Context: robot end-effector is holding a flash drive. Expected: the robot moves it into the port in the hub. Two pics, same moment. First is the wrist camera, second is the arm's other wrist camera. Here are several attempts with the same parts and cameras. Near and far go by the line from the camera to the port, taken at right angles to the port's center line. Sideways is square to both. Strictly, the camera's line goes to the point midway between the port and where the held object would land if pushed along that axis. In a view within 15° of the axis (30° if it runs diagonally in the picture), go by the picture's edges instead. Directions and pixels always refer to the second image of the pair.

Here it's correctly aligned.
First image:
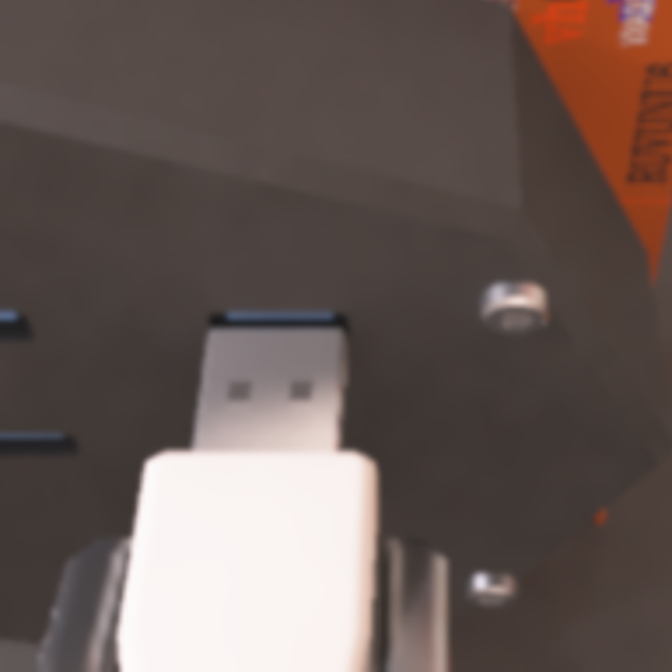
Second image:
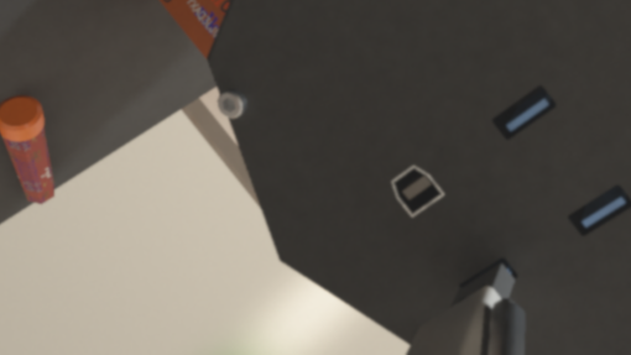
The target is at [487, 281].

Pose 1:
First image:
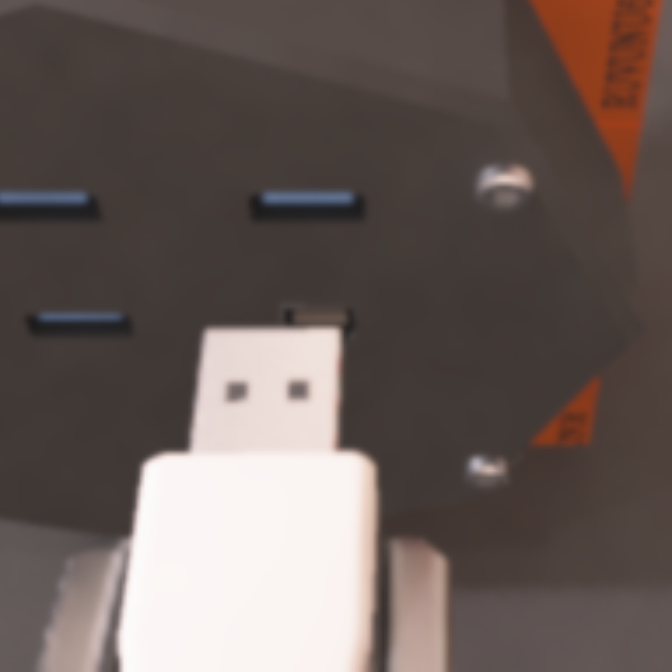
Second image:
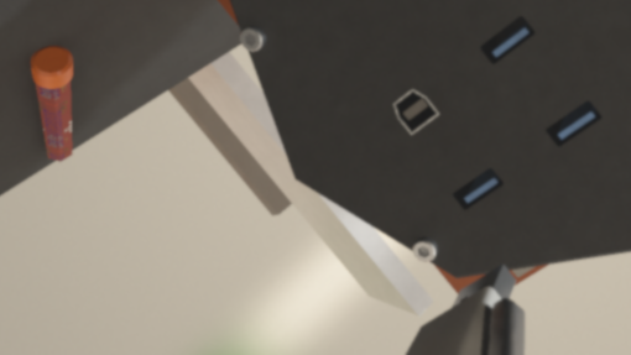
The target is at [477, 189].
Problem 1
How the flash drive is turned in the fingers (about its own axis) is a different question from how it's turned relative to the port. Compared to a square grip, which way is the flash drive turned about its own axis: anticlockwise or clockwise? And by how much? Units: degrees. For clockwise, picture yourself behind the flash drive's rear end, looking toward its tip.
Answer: 0 degrees
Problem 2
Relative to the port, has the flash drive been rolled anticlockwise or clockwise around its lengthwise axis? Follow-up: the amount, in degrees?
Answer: 0 degrees
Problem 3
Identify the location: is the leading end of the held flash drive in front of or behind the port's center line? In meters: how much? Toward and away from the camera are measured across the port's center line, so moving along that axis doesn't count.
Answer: behind, 0.0050 m
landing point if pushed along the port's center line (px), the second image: [510, 226]

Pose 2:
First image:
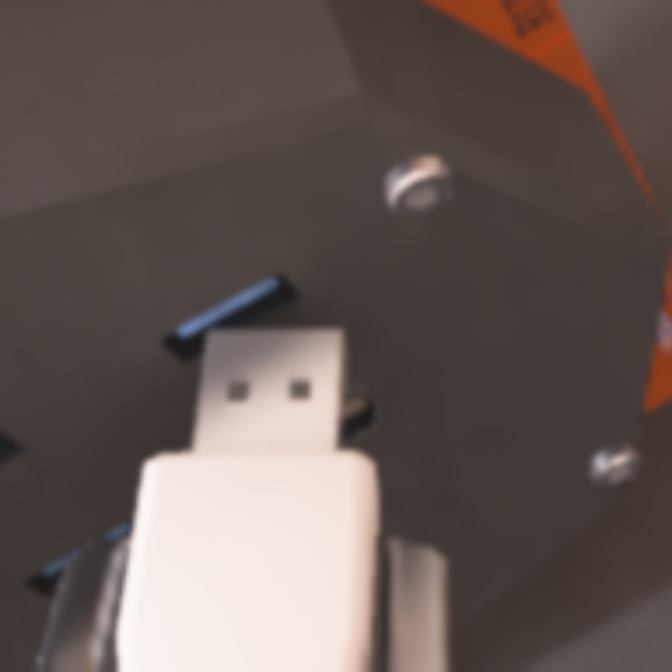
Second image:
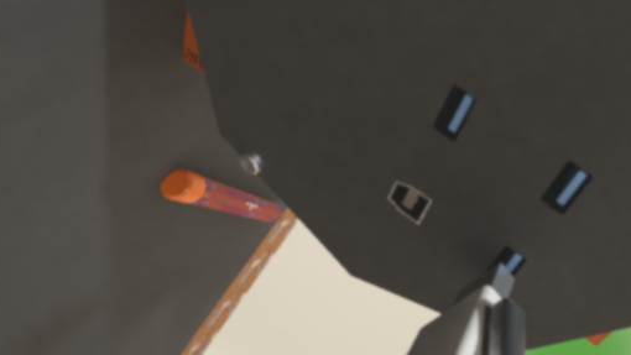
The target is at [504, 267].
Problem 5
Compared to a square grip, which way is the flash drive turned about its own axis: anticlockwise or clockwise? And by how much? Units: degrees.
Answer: anticlockwise, 2 degrees
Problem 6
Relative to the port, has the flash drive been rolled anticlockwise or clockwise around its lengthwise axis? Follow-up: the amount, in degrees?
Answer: clockwise, 19 degrees
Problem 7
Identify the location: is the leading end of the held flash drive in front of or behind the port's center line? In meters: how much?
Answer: behind, 0.0030 m
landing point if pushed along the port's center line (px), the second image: [493, 271]

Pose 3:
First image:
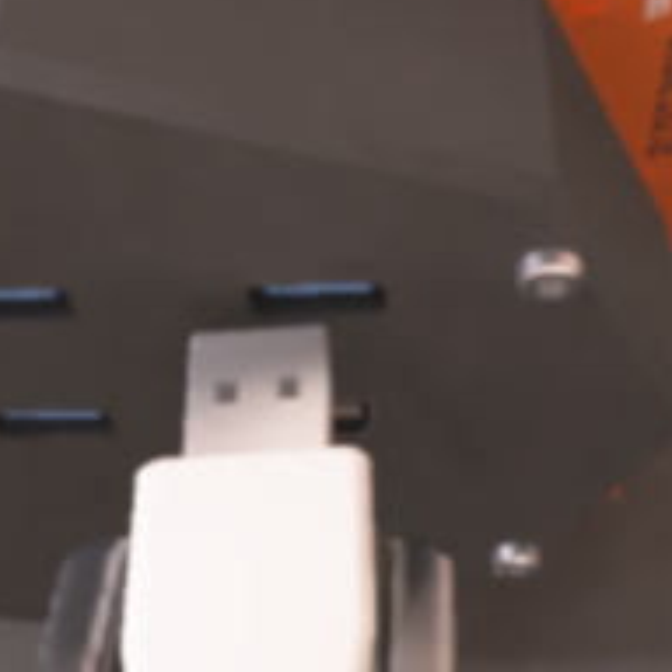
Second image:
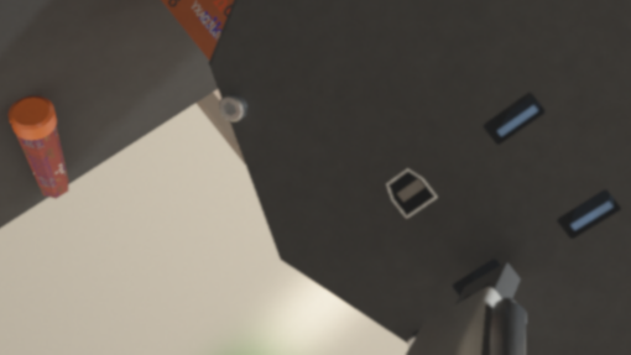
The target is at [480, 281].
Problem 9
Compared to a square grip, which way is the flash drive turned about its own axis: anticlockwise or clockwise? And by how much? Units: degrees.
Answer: 0 degrees
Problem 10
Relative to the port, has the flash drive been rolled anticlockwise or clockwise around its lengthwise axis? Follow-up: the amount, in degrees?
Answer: 0 degrees
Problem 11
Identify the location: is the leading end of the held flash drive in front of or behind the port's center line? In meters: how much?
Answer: in front, 0.0042 m
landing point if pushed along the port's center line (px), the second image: [497, 271]

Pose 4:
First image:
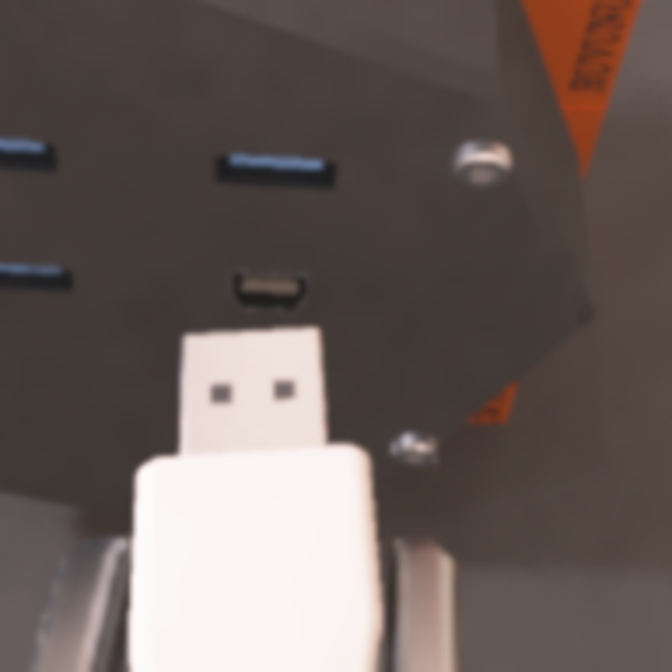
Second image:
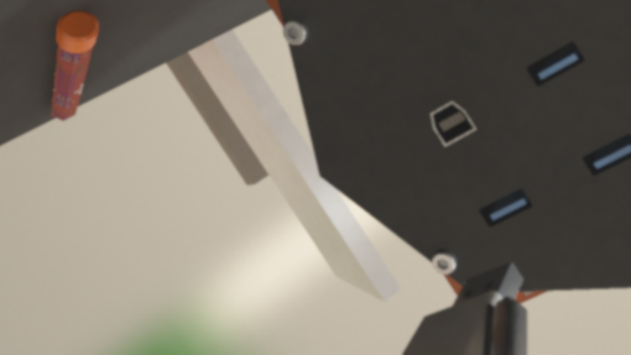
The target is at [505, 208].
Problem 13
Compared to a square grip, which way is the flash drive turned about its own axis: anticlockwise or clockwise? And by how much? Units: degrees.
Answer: clockwise, 7 degrees
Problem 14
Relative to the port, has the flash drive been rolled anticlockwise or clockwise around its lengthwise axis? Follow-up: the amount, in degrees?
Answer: 0 degrees
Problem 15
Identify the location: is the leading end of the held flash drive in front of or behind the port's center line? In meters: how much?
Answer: behind, 0.0023 m
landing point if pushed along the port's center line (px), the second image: [516, 223]

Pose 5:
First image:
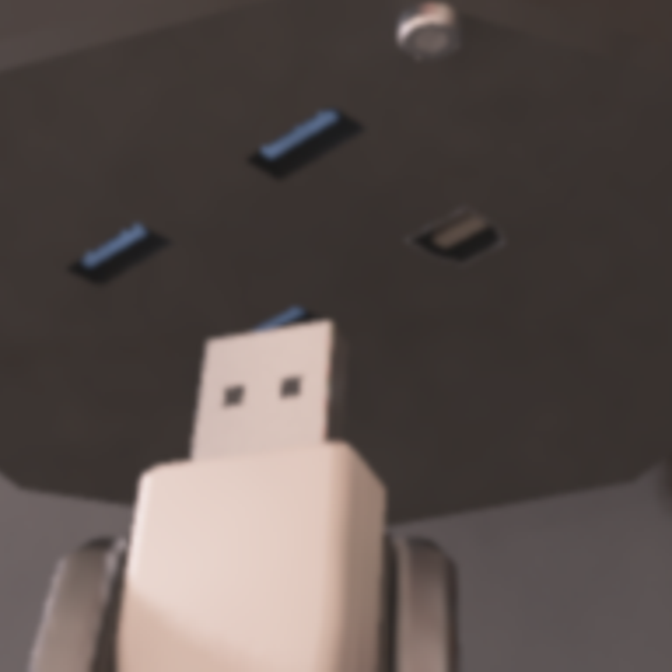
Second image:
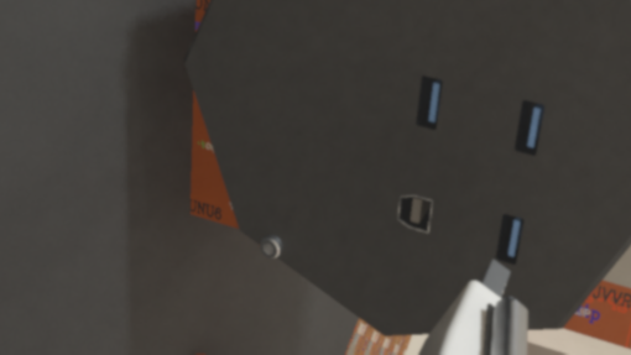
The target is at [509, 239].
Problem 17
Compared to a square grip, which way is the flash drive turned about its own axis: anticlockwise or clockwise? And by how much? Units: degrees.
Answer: anticlockwise, 18 degrees
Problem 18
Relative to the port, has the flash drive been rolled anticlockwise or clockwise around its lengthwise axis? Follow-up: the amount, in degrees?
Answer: clockwise, 24 degrees
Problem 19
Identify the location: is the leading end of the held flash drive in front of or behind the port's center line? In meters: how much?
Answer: in front, 0.0026 m
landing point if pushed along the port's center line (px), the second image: [510, 229]
